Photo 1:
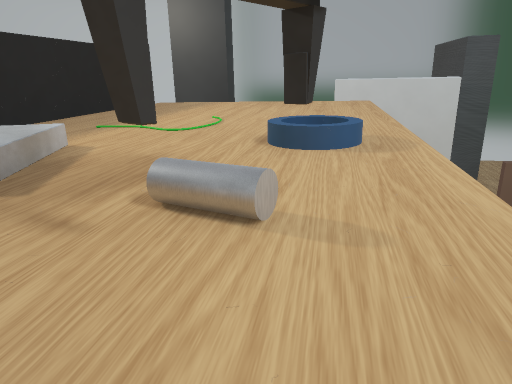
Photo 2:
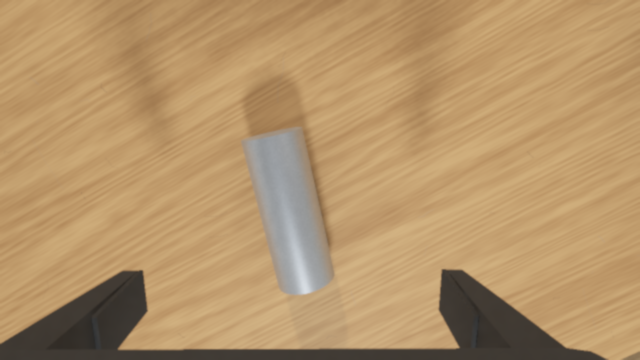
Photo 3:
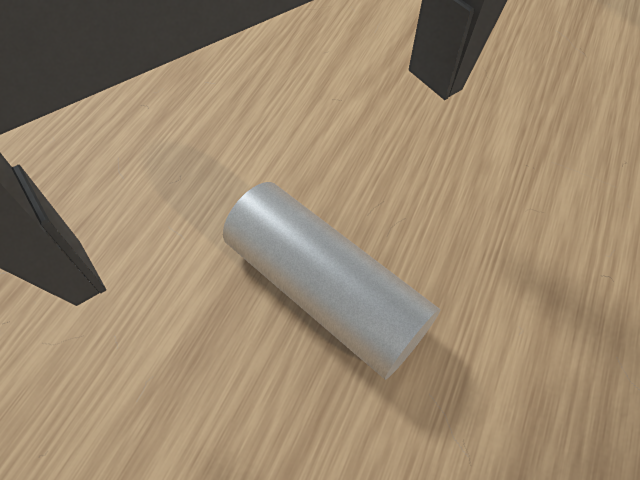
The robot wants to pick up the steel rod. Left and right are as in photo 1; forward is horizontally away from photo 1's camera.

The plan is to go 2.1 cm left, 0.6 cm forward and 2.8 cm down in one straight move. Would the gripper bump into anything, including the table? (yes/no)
no
